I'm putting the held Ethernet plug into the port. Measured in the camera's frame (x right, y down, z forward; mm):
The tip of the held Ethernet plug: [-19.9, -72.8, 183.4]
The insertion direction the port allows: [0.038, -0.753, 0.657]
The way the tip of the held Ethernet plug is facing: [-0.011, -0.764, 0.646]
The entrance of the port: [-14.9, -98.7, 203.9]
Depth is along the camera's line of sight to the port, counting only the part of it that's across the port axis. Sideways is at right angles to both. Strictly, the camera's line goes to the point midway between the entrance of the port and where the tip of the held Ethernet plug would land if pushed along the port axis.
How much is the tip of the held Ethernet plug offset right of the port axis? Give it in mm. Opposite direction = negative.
-3.2
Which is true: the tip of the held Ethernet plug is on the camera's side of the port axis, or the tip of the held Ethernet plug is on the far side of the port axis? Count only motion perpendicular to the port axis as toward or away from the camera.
Far side
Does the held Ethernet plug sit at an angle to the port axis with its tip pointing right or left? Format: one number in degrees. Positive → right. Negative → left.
-3
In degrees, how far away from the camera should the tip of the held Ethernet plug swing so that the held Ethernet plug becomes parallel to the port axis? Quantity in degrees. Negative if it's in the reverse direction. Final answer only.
0
